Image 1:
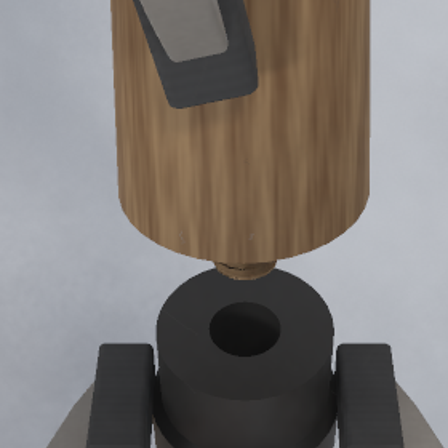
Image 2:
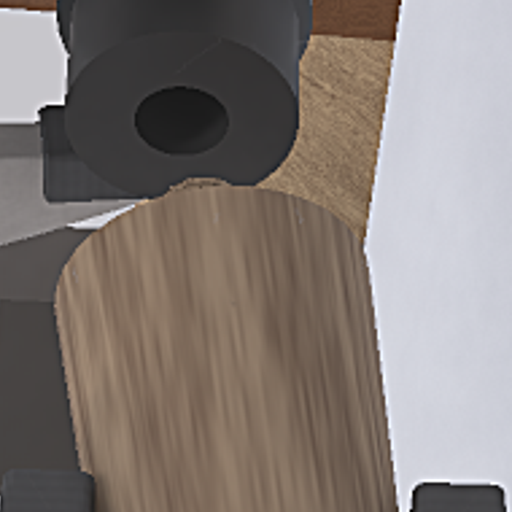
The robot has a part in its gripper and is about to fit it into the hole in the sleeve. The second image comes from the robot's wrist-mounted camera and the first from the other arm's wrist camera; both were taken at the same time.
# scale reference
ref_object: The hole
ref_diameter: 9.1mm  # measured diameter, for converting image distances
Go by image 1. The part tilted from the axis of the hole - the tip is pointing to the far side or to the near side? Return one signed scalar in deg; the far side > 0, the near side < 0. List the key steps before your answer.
If it were straight, the part would be seen about 43° from end-on
It's seen about 50° from end-on
Its rear end leans 50 - 43 = 7° to the far side, so its tip points to the near side
Final answer: -7
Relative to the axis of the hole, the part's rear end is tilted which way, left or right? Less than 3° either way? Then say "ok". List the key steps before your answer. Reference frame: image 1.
Tip at [245, 260]
20 mm back along its center line: [242, 118]
If it were straight, that would be at [245, 131]
The difference has a component of 2.7 px left
At about 9.27 px/mm, that's 2.7 / 9.27 = 0.3 mm
Its rear end leans asin(0.3 / 20) = 1° that way, so its tip points right
Final answer: ok
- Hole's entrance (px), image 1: [245, 328]
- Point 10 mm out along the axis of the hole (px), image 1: [245, 275]
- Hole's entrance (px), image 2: [181, 121]
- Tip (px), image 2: [199, 204]
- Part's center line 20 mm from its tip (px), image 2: [223, 372]
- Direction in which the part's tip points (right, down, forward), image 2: [-0.10, -0.85, 0.52]
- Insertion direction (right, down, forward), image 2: [0.02, -0.85, 0.52]
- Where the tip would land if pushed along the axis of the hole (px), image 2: [201, 123]
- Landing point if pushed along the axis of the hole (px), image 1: [245, 317]
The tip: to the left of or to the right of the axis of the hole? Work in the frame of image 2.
Right
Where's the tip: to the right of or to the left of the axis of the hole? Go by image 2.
Right
